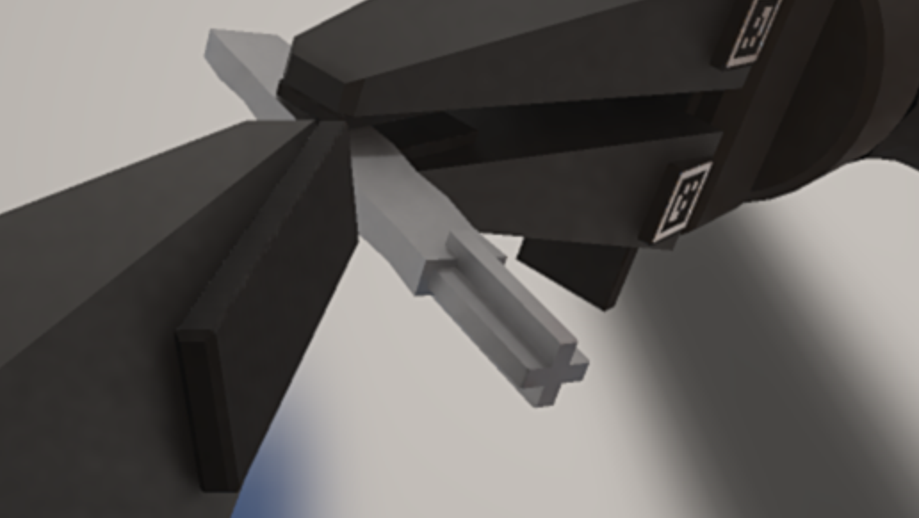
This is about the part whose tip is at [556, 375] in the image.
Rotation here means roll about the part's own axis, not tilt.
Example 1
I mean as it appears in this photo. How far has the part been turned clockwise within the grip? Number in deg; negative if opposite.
-1
